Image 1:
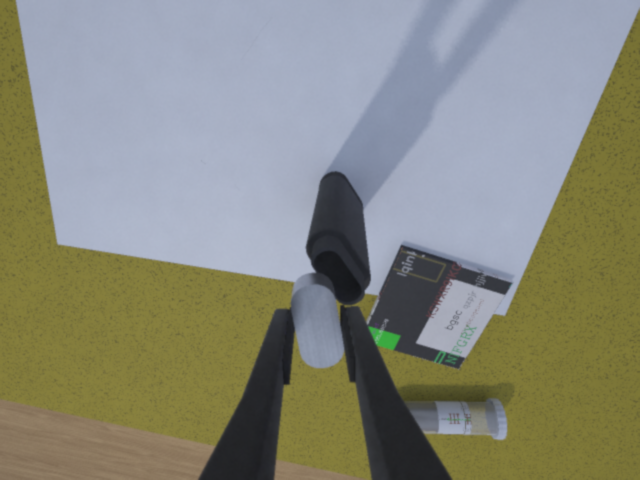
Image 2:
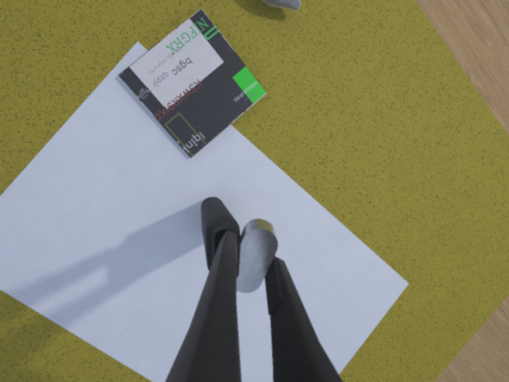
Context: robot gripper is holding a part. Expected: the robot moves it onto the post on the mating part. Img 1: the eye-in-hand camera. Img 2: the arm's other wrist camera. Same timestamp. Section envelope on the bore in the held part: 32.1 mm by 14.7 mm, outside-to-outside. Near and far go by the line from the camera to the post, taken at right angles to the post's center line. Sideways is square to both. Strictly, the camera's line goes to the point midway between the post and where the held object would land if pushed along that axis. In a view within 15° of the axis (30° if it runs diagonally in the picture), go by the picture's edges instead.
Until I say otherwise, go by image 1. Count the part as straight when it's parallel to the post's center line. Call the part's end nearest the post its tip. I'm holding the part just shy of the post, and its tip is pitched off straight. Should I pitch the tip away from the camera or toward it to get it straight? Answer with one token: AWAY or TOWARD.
TOWARD
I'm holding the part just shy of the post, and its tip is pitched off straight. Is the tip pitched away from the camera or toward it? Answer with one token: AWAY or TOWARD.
AWAY
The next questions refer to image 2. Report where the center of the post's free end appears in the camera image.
[225, 253]
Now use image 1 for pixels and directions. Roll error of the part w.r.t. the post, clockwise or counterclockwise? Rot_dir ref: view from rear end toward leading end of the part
clockwise
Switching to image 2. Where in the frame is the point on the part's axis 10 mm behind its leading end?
[252, 257]
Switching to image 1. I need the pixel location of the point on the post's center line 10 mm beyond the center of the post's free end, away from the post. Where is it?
[337, 289]
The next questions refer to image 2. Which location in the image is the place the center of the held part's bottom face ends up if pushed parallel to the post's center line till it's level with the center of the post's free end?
[248, 243]
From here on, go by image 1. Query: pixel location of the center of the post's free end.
[338, 277]
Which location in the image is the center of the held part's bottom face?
[317, 311]
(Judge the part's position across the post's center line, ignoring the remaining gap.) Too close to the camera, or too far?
Too far.
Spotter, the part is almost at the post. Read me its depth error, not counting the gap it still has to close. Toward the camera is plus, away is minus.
-11.4 mm
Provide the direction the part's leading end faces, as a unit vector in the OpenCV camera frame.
[-0.02, -0.22, 0.97]
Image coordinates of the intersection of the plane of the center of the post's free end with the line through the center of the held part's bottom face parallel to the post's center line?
[318, 297]
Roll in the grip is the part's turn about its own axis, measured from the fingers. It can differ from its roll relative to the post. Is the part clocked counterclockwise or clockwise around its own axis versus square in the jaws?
counterclockwise
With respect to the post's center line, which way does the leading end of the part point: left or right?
left
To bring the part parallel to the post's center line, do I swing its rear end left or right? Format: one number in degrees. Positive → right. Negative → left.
-4
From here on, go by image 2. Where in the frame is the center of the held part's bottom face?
[252, 248]
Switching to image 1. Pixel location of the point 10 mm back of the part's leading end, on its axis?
[317, 321]
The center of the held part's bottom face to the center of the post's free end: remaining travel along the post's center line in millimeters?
10.2 mm
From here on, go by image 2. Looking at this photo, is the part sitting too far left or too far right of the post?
It's sitting too far right.
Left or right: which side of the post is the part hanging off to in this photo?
right
